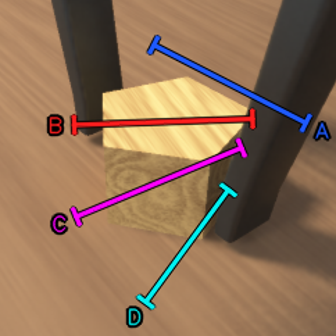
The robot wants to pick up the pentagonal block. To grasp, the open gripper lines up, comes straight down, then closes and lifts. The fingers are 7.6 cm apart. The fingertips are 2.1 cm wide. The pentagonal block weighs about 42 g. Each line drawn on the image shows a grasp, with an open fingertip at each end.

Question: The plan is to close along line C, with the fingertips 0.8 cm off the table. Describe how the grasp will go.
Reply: It's held firmly, and lifts cleanly.
